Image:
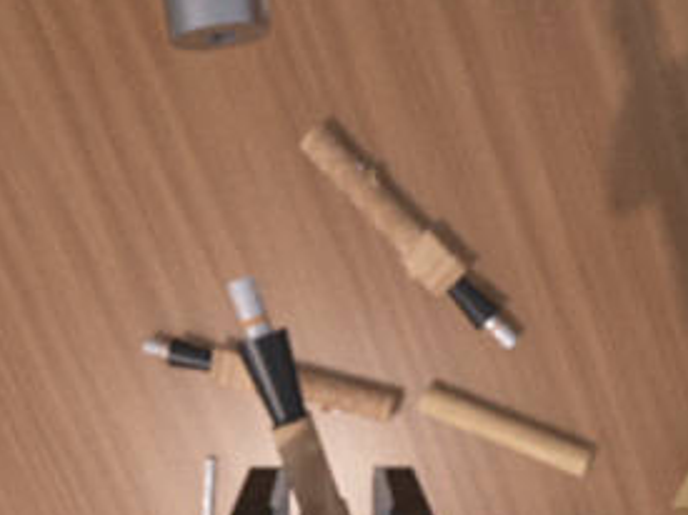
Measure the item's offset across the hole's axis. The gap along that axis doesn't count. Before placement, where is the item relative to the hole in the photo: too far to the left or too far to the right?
It's too far to the left.
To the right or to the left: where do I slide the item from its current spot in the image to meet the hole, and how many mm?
To the right, 1.9 mm
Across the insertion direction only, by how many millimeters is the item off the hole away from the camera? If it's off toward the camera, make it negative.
+3.0 mm
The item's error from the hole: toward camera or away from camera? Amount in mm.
Away from camera, 3.0 mm.
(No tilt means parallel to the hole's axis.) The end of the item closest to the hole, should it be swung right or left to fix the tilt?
It should be swung right.
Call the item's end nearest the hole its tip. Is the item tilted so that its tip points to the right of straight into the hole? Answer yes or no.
no
